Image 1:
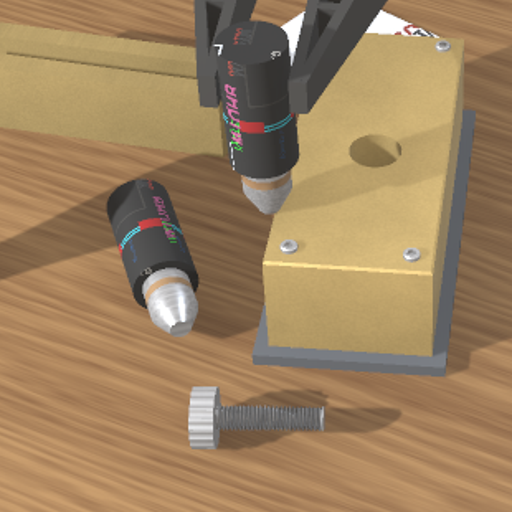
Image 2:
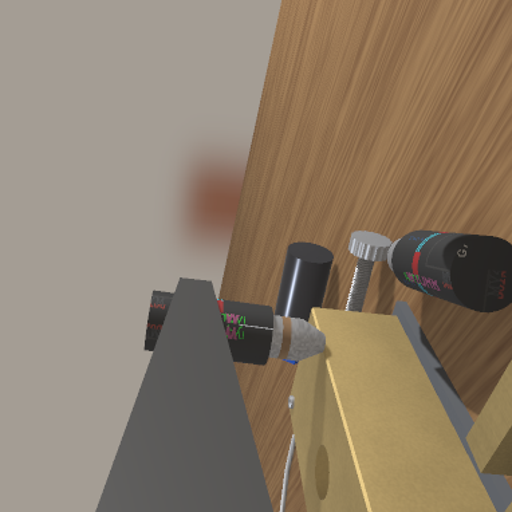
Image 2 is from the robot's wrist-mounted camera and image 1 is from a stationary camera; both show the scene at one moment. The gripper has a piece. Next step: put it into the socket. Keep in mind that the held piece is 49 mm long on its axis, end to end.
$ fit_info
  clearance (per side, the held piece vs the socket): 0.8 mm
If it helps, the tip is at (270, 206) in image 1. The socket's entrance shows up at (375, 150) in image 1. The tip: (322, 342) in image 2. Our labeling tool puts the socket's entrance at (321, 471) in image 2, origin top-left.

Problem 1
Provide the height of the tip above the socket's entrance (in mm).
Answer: 0.2 mm
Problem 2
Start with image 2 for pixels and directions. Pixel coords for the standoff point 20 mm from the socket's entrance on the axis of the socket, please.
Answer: (246, 465)
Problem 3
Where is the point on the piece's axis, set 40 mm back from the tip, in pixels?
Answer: (182, 324)
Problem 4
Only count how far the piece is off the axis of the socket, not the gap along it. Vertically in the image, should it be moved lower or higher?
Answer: Lower
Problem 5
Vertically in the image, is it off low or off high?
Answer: High
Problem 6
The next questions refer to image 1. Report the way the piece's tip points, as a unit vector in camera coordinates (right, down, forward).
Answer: [-0.02, 0.74, 0.67]
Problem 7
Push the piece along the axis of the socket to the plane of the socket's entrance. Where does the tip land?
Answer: (270, 207)
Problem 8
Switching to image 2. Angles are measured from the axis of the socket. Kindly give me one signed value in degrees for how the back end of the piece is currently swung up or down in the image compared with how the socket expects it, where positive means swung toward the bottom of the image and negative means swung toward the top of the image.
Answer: -2°
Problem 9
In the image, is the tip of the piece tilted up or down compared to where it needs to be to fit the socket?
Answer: down
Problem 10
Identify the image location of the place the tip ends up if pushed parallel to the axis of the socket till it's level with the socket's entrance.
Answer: (323, 343)
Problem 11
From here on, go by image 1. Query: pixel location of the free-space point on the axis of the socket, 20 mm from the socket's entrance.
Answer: (374, 87)
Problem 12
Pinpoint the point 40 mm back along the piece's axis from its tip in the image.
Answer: (255, 75)
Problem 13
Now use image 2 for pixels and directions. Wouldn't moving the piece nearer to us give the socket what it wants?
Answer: Yes
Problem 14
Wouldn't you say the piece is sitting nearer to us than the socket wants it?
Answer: No
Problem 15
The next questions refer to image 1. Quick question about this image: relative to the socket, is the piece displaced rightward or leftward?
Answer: It's displaced leftward.
